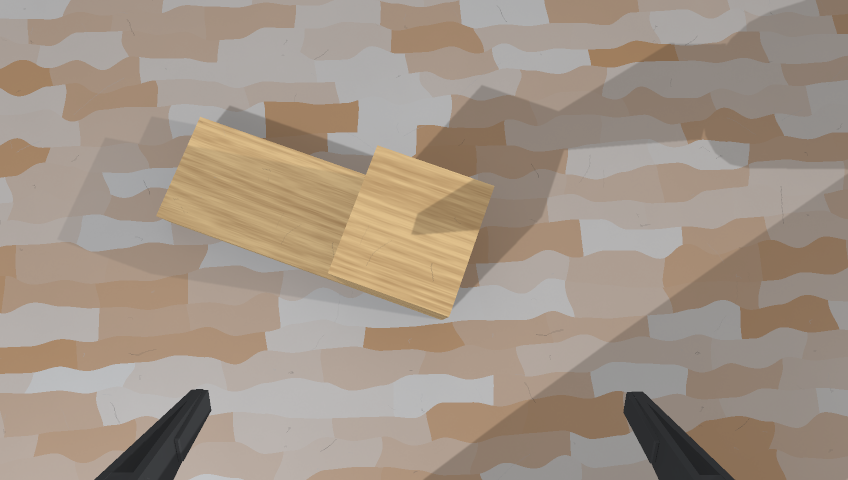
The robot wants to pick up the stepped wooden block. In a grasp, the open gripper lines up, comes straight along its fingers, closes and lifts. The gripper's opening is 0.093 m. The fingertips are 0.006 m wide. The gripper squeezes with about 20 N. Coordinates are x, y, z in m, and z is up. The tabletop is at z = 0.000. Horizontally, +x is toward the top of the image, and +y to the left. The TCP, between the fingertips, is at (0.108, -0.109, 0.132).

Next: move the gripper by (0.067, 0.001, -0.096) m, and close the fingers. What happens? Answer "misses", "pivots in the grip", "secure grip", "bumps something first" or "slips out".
secure grip
